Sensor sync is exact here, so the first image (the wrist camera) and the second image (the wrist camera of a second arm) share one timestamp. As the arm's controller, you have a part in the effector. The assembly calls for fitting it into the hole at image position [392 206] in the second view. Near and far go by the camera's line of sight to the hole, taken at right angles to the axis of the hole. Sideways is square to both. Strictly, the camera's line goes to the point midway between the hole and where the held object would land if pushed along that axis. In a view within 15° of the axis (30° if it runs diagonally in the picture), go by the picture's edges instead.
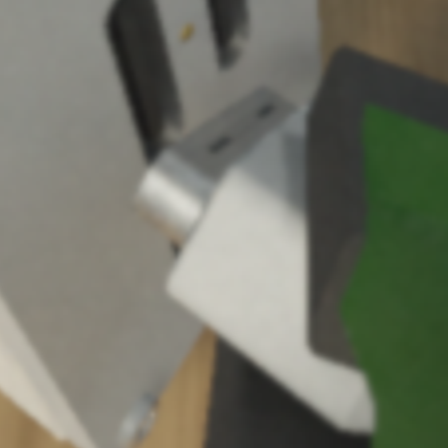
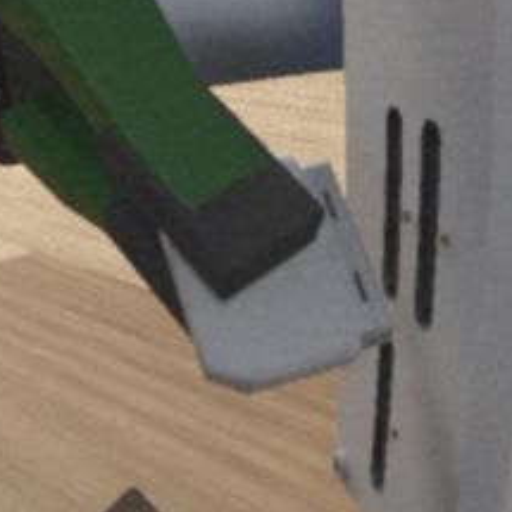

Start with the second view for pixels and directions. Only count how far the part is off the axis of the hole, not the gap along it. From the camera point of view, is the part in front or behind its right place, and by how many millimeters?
Behind, 1.9 mm

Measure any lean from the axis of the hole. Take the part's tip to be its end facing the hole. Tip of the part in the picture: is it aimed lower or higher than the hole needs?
higher

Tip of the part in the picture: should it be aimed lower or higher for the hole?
lower

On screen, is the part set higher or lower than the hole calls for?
lower

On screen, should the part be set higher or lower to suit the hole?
higher

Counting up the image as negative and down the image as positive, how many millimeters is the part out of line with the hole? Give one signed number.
+6.3 mm

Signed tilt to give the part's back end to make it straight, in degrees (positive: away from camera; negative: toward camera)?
-3°
